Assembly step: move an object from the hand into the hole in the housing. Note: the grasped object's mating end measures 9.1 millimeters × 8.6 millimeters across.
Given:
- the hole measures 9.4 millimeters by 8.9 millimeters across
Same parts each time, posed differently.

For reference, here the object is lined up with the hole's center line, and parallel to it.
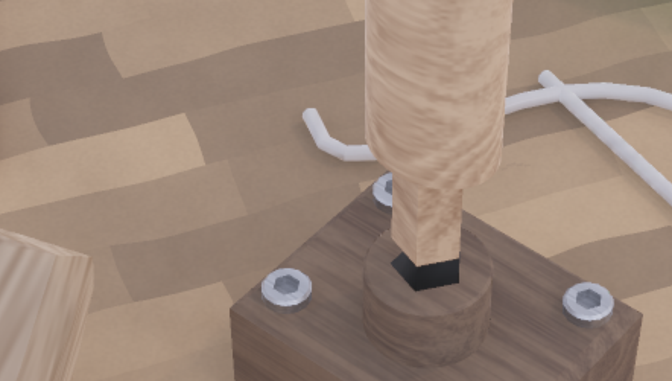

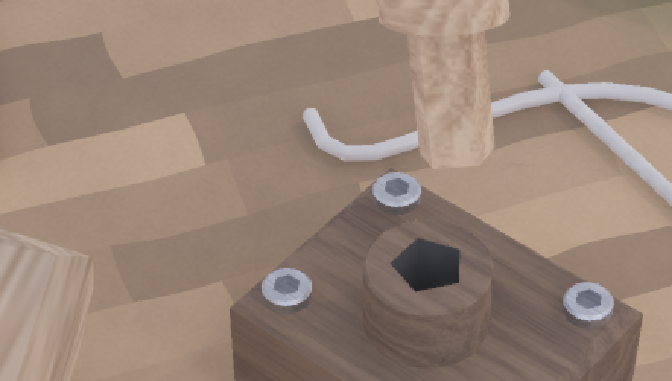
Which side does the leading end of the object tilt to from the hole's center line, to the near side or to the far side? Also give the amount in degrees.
25° to the near side
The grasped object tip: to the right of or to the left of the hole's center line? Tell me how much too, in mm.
3.0 mm right
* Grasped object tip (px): (457, 157)
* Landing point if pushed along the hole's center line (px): (450, 278)
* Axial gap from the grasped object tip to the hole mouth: 21.5 mm

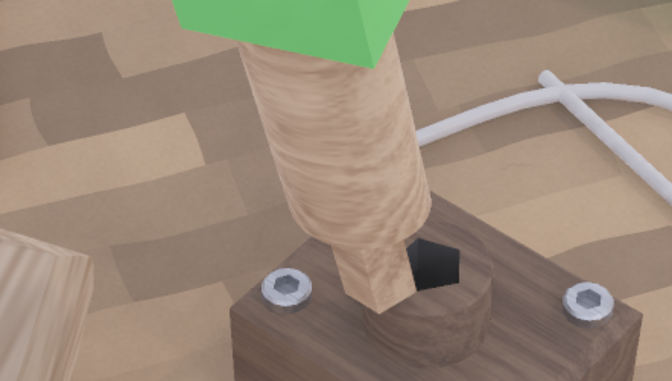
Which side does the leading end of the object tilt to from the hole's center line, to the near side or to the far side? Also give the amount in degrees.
6° to the far side
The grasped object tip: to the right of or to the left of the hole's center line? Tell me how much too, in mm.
5.8 mm left
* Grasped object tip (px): (382, 284)
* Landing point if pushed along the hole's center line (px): (382, 289)
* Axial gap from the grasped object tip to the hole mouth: 1.0 mm
